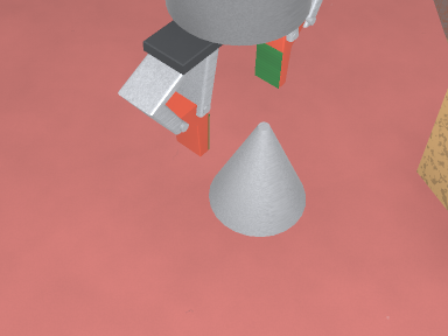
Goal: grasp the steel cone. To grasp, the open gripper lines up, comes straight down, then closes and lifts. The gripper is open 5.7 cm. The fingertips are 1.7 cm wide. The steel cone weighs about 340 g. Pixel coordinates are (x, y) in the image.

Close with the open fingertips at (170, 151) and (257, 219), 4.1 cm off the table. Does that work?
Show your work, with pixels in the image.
Way in: clear.
Between the pads: nothing. They close 1.7 cm to the side of it.
Answer: No
